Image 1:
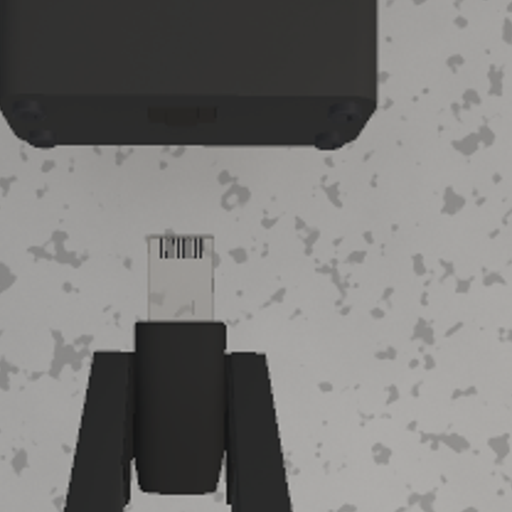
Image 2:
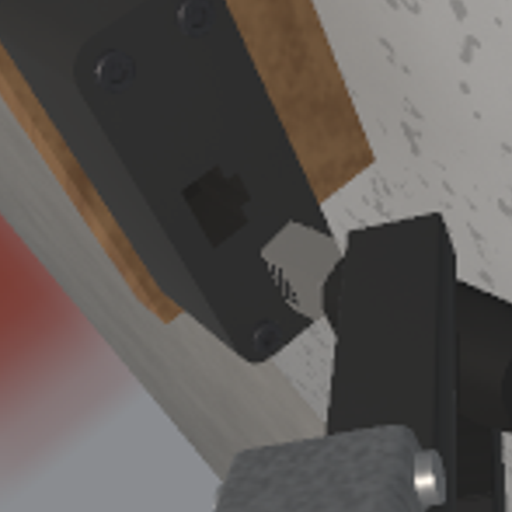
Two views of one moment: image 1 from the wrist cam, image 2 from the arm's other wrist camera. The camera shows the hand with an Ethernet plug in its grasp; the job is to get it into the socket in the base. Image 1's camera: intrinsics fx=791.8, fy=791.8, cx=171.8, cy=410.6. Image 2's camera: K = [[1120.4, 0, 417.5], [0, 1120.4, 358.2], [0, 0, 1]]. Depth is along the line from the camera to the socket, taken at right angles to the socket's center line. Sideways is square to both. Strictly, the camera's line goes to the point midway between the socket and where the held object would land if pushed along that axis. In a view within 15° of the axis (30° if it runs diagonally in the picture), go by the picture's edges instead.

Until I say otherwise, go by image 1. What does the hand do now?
Tilt the Ethernet plug's tail end 6.8° closer to the camera, pivoting on its leading end. Shift the Ethernet plug 0.8 mm farther from the camera. Then guide it straight in.
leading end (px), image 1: (181, 236)
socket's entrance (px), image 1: (182, 115)
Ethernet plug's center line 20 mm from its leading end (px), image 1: (179, 348)
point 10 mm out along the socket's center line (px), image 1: (181, 170)
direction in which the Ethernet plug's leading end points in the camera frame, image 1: [0.01, -0.99, -0.11]
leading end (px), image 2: (289, 264)
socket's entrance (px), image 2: (215, 207)
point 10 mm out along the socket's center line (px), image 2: (249, 230)
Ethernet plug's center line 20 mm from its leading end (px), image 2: (385, 311)
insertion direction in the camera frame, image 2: [-0.63, -0.44, 0.64]
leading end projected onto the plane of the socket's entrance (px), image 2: (211, 210)
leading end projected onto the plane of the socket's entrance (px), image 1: (182, 113)
